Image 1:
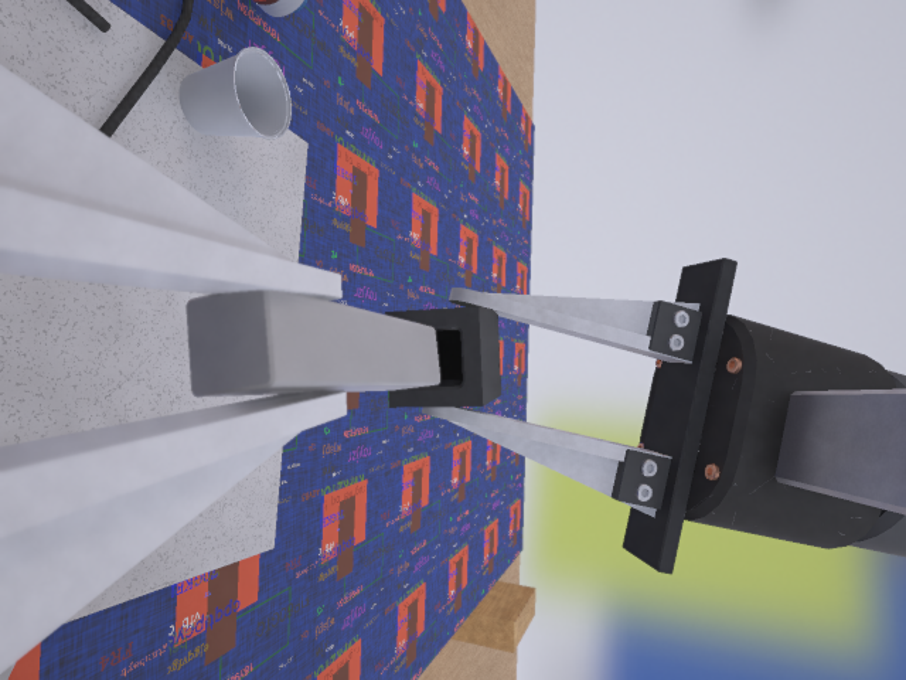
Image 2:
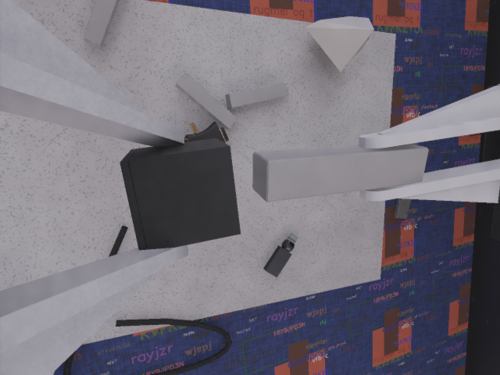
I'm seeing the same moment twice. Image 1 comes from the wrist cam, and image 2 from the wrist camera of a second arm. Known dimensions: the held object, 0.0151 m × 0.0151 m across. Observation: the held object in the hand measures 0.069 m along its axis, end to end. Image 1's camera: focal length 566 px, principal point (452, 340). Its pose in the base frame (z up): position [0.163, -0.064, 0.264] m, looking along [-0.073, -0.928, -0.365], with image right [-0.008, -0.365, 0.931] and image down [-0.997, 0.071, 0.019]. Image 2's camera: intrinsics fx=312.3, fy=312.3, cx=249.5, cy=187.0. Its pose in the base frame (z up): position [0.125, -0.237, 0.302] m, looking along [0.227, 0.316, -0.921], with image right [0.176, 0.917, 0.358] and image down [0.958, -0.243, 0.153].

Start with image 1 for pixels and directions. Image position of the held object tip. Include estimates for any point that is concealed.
(411, 358)

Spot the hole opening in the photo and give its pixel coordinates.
(433, 358)

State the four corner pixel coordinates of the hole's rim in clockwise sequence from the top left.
(404, 330), (459, 327), (462, 386), (406, 387)

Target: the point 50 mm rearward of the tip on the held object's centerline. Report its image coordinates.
(301, 348)

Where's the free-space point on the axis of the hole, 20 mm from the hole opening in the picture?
(409, 361)

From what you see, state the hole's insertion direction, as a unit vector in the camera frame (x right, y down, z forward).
[0.25, -0.01, 0.97]

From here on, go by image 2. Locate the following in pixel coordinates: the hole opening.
(227, 181)

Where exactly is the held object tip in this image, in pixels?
(259, 176)

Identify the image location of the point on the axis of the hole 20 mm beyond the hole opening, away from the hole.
(282, 172)

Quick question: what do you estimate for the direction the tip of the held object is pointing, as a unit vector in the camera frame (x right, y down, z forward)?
[-0.95, 0.10, -0.31]

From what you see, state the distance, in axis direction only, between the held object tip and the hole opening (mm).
12.0 mm

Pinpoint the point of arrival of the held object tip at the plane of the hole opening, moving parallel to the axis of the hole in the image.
(226, 181)

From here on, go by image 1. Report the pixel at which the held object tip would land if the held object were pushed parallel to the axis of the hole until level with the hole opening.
(425, 357)

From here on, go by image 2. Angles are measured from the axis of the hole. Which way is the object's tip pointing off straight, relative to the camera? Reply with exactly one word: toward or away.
toward

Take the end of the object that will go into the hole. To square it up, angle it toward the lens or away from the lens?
Away from the lens

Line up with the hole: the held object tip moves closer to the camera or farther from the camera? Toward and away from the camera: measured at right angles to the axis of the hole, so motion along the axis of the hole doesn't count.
closer

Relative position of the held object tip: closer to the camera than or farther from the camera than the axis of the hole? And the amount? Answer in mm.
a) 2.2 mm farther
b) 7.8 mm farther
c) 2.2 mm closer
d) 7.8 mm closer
a

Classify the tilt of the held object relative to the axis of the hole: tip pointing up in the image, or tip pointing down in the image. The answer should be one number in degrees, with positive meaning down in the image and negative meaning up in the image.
-4

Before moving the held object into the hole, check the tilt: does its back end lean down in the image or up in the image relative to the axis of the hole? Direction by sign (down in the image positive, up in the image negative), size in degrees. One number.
4

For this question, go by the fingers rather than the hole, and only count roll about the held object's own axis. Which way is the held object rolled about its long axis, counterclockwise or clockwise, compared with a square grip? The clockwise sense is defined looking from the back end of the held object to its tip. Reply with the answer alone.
counterclockwise

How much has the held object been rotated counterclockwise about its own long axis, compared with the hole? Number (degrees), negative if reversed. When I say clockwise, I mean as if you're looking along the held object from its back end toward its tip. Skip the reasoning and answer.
6
